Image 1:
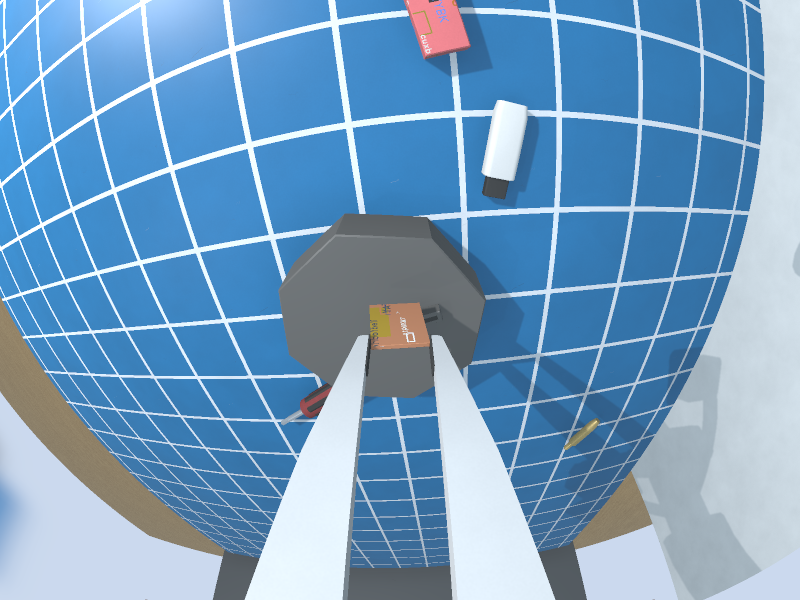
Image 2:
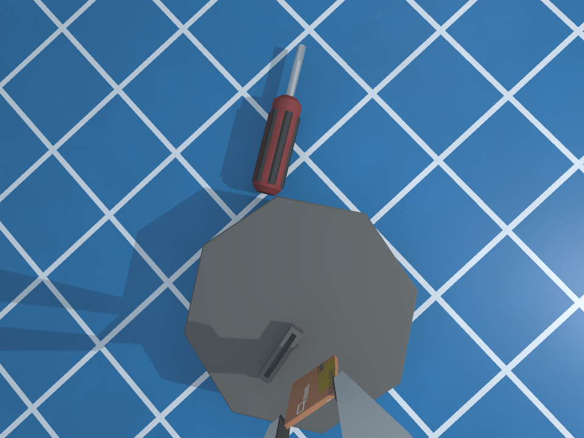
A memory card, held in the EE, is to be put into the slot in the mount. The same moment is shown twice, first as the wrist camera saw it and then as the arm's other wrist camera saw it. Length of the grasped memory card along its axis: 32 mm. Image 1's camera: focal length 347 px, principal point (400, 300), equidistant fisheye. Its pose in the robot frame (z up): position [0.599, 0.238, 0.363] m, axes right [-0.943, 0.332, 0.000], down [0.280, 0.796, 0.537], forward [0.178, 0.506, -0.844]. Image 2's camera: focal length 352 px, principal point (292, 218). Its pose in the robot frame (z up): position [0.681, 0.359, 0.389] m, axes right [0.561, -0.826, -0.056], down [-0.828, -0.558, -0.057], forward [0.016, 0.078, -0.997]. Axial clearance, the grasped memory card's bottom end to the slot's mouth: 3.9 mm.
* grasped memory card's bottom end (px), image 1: (394, 305)
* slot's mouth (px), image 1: (414, 323)
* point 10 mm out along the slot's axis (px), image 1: (415, 336)
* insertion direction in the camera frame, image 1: [0.00, -0.54, 0.84]
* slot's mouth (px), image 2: (280, 355)
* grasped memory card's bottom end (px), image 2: (315, 370)
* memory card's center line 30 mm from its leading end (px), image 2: (311, 407)
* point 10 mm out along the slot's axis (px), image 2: (278, 363)
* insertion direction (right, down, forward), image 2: [0.06, 0.06, 1.00]
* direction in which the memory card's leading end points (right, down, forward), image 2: [0.11, -0.03, 0.99]
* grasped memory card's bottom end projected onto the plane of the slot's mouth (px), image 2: (314, 367)
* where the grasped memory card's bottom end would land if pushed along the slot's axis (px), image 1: (394, 301)

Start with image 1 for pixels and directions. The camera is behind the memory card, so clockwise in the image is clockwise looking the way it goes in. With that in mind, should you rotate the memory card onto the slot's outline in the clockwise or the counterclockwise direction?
Rotate it in the counterclockwise direction.

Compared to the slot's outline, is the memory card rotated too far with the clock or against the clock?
with

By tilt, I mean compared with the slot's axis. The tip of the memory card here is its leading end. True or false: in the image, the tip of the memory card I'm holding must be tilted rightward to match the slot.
True

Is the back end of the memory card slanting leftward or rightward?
It slants rightward.

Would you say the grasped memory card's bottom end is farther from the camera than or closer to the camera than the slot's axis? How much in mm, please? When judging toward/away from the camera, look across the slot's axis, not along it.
closer, 14.1 mm

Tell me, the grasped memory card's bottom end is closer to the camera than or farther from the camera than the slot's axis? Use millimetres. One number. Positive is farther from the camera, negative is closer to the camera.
-14.1

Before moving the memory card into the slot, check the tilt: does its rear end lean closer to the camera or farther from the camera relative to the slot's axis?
closer

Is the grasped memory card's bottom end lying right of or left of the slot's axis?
left

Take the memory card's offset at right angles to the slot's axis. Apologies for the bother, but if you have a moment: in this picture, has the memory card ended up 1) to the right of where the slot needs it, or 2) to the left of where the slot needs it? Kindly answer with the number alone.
2
